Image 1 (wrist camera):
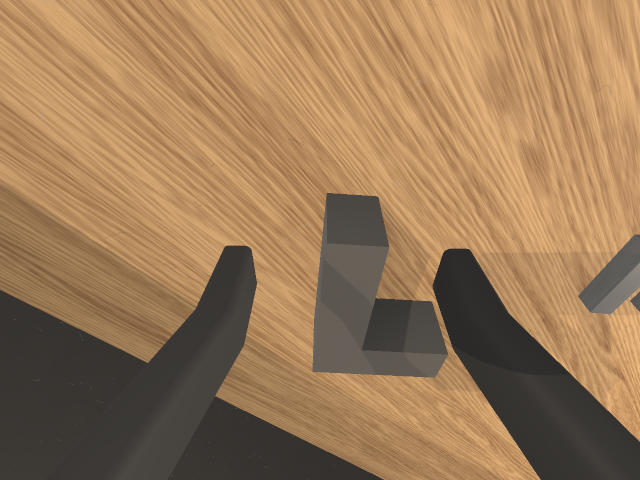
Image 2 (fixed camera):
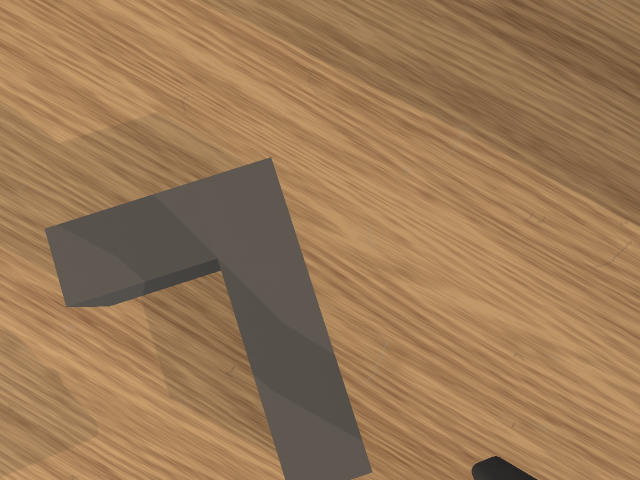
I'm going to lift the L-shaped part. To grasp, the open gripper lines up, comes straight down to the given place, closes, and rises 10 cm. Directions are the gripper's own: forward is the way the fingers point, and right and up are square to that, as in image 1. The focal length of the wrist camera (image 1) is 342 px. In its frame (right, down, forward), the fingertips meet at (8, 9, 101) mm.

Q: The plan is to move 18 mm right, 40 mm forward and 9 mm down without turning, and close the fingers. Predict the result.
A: It's held firmly, and lifts cleanly.

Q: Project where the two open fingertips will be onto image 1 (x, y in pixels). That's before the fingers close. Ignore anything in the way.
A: (316, 214) and (451, 216)

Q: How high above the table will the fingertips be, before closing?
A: 17 mm
